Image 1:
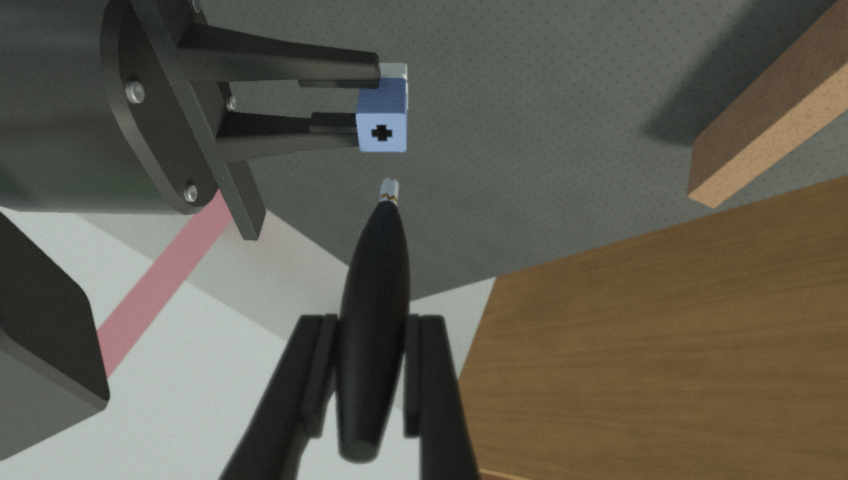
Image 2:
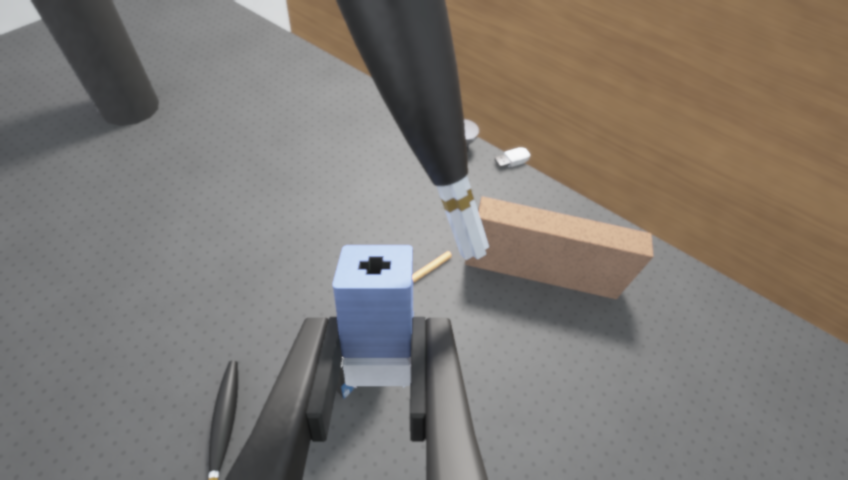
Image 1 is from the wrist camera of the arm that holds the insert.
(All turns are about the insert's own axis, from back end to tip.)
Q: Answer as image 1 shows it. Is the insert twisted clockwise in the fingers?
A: no
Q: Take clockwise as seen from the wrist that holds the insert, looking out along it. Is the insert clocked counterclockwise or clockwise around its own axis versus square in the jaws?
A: counterclockwise
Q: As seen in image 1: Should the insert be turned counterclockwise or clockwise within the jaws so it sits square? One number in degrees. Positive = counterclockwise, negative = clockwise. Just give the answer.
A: -25
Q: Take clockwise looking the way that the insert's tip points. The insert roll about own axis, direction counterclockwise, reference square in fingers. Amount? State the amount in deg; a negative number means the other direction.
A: 25
